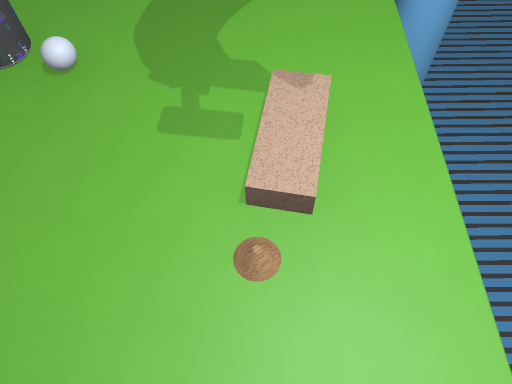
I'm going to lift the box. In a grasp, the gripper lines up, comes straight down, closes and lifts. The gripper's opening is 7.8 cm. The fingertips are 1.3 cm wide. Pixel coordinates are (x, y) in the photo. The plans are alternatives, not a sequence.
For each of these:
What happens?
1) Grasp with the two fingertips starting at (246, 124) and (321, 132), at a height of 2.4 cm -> A finger hits the box on the way in.
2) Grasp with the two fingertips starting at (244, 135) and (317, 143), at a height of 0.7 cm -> A finger hits the box on the way in.
